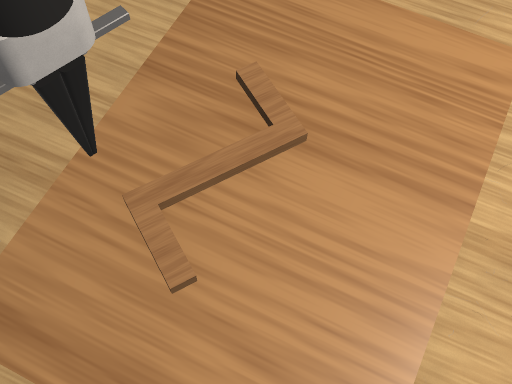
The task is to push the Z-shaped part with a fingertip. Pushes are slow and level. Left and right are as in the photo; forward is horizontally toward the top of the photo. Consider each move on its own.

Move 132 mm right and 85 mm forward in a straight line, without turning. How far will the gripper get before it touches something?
About 125 mm

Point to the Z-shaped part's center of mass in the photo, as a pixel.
(218, 166)

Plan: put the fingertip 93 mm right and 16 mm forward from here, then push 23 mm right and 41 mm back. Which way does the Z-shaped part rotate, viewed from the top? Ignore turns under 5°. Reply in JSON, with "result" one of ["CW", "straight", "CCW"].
{"result": "CW"}

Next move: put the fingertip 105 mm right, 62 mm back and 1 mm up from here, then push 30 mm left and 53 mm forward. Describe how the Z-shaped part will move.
It slides, and turns clockwise by about 15° (seen from above).

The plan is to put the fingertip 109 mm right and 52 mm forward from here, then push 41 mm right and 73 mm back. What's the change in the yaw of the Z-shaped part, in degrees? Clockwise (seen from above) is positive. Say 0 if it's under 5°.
28

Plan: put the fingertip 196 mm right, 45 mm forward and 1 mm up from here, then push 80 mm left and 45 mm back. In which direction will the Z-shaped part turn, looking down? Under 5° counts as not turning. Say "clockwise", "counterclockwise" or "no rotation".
no rotation

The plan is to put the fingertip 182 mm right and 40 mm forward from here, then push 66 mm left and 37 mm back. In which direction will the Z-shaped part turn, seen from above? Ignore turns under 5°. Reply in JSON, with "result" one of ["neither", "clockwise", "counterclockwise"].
{"result": "neither"}
